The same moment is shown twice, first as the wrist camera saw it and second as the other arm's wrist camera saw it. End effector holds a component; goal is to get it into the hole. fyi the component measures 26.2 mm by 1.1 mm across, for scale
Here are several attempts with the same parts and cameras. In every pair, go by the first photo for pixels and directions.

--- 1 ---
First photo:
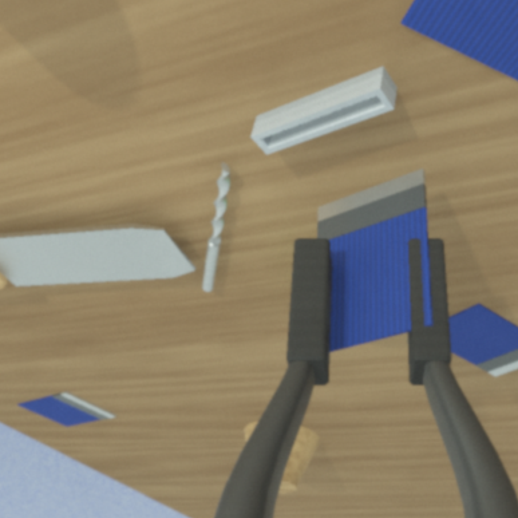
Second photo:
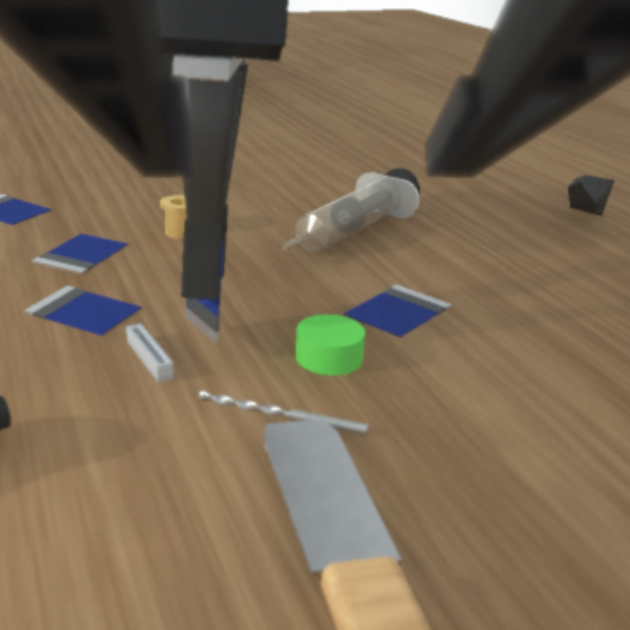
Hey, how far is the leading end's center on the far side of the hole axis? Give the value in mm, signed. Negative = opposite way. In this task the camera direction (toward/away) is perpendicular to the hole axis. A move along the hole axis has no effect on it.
15
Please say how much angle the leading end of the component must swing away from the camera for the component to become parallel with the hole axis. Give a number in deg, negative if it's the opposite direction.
1.1
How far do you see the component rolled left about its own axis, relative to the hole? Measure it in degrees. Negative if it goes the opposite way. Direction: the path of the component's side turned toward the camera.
0.2
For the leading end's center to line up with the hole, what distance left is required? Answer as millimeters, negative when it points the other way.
13
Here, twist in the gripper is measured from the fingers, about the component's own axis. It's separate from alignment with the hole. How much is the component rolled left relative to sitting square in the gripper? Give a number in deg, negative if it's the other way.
30.1
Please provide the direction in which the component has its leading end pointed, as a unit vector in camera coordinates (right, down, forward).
[0.00, -0.86, 0.51]

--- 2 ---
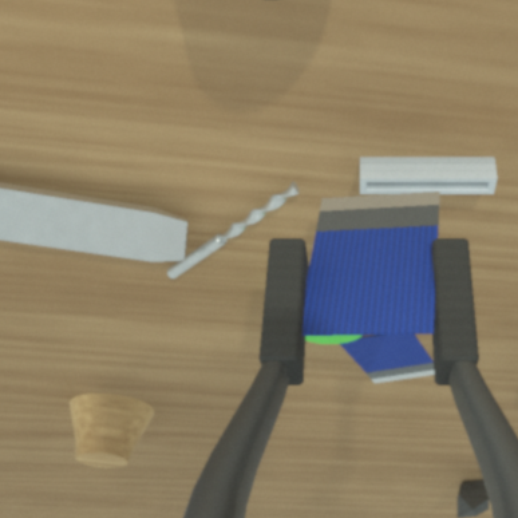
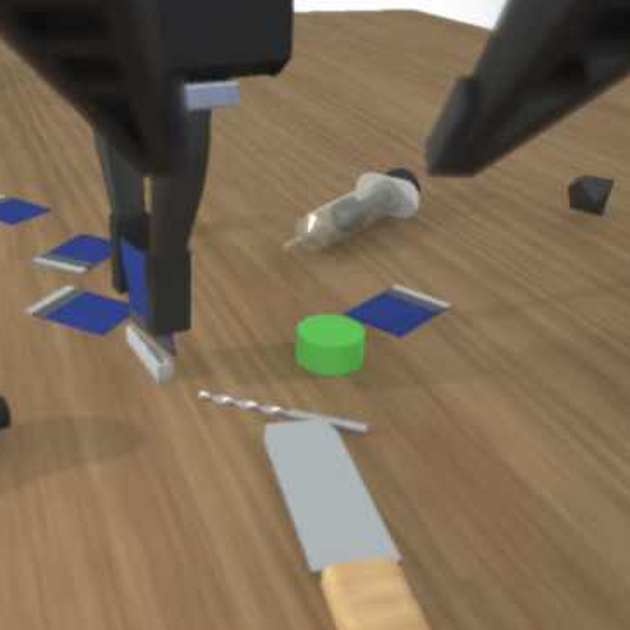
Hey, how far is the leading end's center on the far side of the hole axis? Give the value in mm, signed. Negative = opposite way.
-3
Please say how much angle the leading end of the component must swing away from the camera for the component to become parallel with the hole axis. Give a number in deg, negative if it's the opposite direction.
-7.6
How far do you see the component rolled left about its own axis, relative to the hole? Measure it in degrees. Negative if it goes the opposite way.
10.1
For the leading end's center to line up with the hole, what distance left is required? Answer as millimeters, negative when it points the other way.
-11
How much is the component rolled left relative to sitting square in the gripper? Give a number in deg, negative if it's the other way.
9.8
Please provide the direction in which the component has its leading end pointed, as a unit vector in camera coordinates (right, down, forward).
[0.09, -0.78, 0.61]

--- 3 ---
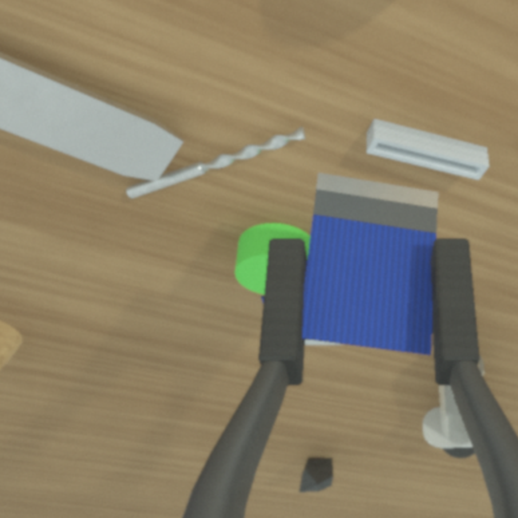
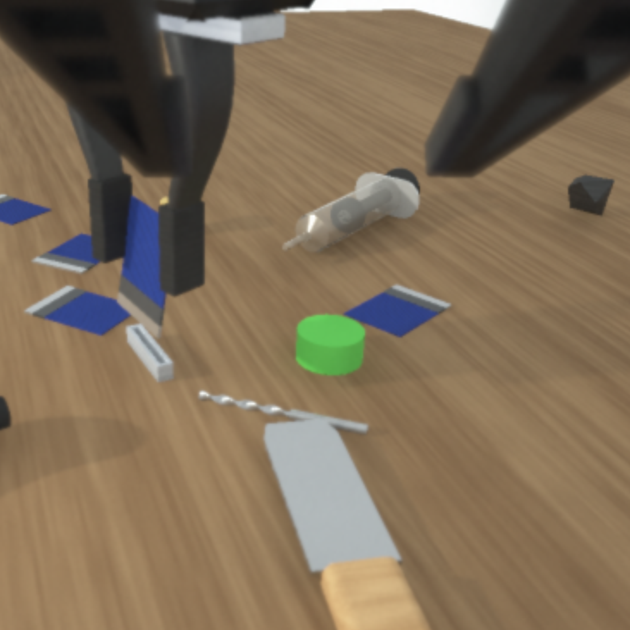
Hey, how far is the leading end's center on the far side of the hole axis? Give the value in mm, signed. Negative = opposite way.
-15
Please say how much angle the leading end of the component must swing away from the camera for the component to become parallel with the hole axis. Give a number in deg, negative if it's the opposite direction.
7.6
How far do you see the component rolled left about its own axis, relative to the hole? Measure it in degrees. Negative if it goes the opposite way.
8.8
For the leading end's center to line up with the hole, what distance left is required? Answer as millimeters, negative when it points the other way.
-12
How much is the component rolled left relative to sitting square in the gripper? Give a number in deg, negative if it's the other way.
-10.3
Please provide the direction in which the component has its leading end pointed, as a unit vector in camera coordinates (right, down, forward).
[0.08, -0.92, 0.39]

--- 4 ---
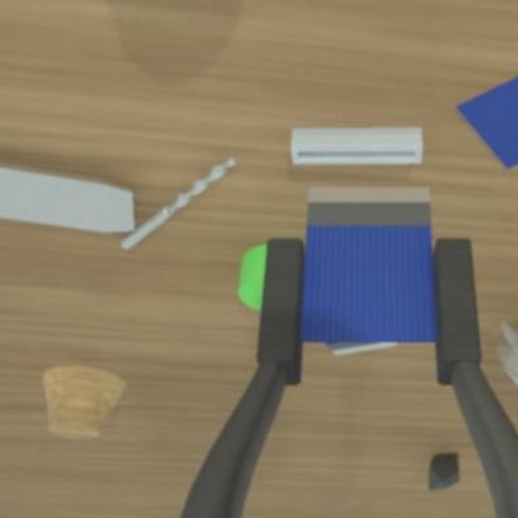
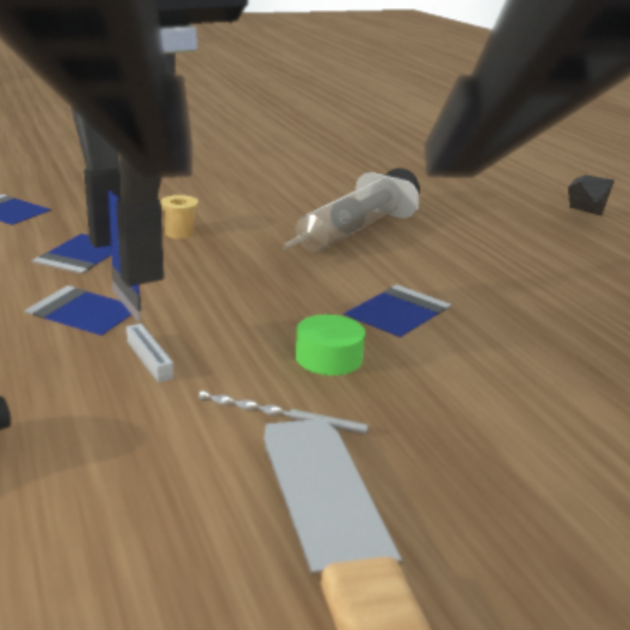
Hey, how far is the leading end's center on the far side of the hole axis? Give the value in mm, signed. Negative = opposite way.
-7
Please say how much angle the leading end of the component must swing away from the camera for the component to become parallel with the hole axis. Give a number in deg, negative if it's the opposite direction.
0.0
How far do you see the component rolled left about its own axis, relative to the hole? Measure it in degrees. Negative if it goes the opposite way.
-0.3
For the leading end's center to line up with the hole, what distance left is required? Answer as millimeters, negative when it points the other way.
3
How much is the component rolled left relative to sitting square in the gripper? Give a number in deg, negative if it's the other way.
0.0
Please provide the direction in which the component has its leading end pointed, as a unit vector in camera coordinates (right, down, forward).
[0.00, -0.87, 0.50]

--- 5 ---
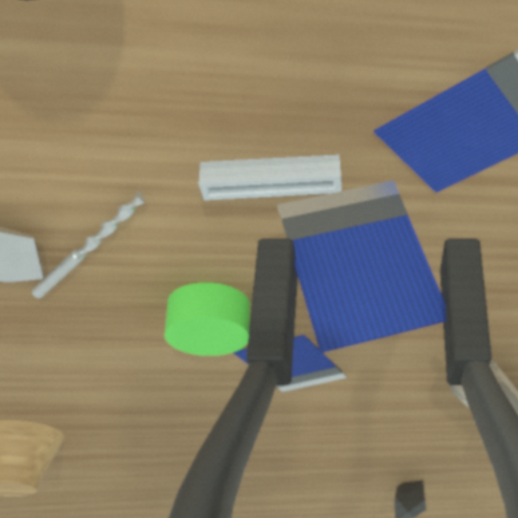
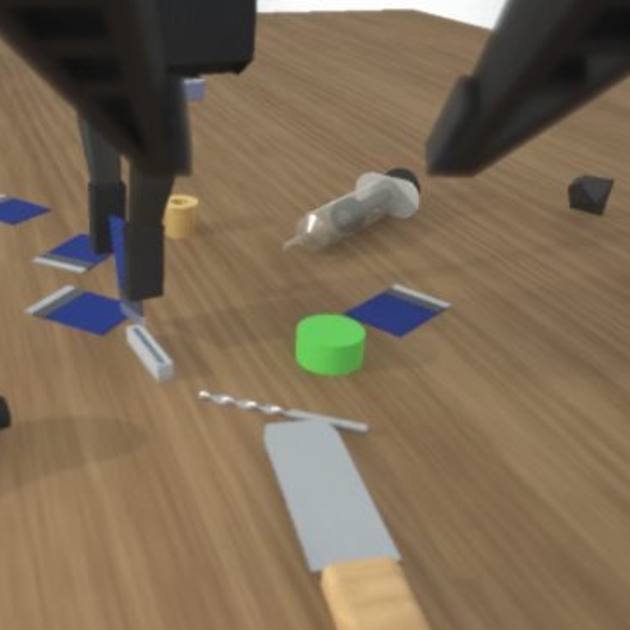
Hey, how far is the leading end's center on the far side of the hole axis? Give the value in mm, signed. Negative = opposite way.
-1
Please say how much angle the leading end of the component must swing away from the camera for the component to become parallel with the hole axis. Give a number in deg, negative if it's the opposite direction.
-2.1
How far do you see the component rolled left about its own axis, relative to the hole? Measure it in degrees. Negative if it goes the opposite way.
-1.8
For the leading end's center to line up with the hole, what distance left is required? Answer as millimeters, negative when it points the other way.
14
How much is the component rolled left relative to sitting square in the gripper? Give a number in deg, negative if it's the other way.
-1.6
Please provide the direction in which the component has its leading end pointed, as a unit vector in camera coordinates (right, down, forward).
[-0.29, -0.81, 0.51]
